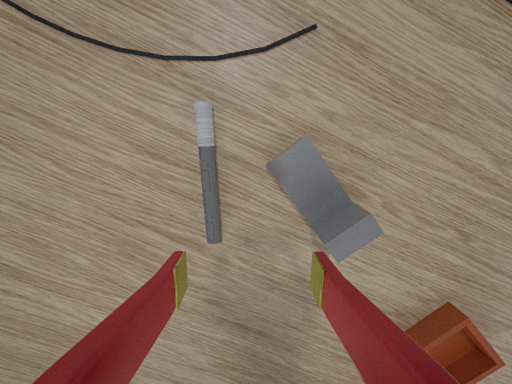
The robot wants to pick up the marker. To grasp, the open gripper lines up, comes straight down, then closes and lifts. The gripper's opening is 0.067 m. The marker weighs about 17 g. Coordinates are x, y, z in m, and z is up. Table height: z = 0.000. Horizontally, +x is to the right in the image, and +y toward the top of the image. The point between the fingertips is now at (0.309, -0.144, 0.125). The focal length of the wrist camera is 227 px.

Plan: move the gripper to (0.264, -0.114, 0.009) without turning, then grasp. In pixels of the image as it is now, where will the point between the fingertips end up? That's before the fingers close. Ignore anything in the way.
(205, 178)

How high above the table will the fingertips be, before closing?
0.009 m

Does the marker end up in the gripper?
Yes

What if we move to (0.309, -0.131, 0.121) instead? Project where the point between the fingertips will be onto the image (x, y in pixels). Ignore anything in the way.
(249, 242)

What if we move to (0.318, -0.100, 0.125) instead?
(267, 188)

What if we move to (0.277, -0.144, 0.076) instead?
(207, 233)

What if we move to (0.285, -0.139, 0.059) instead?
(220, 218)
